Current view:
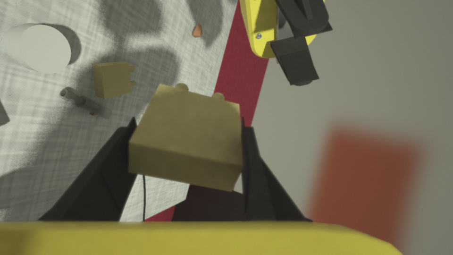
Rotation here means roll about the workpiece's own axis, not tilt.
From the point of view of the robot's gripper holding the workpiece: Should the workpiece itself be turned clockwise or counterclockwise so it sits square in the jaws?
Counterclockwise
